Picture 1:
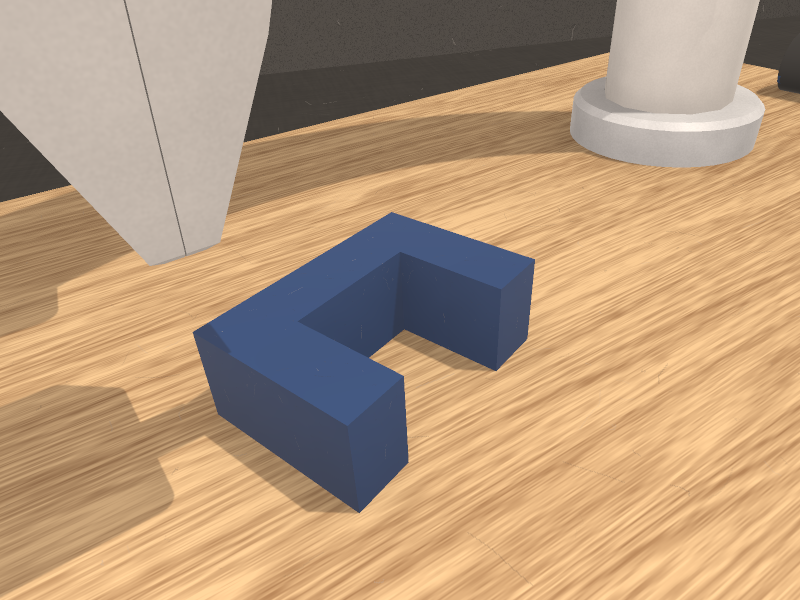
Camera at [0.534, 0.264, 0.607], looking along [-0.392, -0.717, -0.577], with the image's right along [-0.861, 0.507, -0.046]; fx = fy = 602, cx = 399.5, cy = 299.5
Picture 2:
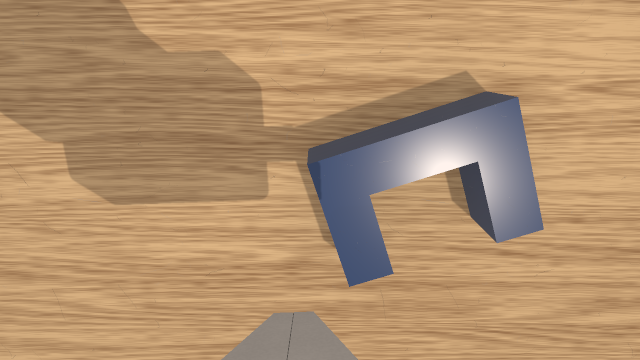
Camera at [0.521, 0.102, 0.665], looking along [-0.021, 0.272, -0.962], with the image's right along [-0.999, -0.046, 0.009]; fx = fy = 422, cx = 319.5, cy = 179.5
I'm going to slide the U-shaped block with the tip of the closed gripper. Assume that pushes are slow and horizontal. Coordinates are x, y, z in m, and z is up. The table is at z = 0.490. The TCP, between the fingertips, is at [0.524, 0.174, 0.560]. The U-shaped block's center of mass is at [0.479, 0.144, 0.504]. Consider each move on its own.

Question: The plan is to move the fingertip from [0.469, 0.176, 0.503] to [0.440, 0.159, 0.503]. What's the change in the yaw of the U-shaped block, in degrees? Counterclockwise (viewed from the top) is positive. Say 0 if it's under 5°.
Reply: 23

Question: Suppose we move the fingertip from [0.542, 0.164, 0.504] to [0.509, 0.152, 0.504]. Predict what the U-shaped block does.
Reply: It slides along with almost no turn.

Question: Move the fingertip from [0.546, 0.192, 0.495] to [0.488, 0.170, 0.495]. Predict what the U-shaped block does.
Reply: It slides, and turns counterclockwise by about 20° (seen from above).

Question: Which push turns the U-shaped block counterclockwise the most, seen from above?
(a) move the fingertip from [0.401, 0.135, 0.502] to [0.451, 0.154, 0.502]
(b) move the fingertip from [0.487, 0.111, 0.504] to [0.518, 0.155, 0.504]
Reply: (b)

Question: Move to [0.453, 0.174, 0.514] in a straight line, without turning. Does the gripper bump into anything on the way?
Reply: No.

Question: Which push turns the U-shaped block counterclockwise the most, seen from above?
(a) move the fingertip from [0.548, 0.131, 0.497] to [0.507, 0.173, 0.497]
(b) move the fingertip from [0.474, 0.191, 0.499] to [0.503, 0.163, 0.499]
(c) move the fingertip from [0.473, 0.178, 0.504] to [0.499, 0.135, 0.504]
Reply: (a)
